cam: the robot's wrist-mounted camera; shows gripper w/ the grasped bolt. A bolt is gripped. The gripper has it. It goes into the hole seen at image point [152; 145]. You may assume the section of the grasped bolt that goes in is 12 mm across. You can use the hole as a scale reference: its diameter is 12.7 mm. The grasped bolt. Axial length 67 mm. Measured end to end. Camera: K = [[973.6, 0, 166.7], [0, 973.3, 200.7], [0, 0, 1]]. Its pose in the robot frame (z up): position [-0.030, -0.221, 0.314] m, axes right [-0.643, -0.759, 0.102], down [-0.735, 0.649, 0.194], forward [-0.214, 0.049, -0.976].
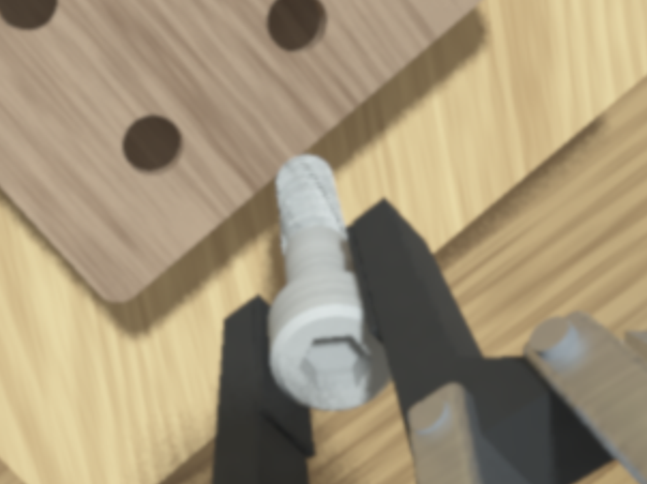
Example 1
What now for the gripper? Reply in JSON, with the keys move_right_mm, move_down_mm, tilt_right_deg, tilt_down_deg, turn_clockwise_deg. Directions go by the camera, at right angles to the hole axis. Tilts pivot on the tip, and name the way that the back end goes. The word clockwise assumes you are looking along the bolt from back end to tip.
{"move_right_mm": -31.4, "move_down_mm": -7.4, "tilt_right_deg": 9, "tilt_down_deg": -13, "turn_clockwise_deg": 0}
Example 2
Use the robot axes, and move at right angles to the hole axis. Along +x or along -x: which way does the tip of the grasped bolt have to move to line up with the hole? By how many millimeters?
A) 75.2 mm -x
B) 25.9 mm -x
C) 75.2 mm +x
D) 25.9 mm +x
D
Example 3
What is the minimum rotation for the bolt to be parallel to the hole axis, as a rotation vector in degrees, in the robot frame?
[16, 4, 0]
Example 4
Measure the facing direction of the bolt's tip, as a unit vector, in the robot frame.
[0.07, -0.27, -0.96]
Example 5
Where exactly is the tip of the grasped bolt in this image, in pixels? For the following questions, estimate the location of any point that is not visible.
[304, 180]
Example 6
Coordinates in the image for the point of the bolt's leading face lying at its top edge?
[305, 154]
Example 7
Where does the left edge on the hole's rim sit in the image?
[122, 145]
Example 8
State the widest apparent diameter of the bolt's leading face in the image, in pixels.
56
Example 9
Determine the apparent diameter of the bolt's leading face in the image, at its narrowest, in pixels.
50
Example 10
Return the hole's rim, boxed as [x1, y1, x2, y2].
[122, 114, 183, 175]
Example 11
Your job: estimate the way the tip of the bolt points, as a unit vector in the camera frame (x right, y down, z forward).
[0.06, -0.41, 0.91]
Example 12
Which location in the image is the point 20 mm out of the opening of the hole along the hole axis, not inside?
[162, 160]
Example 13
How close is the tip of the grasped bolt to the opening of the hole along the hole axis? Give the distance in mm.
Unclear from nearly end-on: roughly 0 to 19 mm. A look from the side would settle it.
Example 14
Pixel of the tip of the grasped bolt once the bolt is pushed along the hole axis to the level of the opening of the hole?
[301, 178]
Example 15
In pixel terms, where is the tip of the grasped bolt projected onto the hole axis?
[154, 147]
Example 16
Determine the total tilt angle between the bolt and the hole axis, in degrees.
16
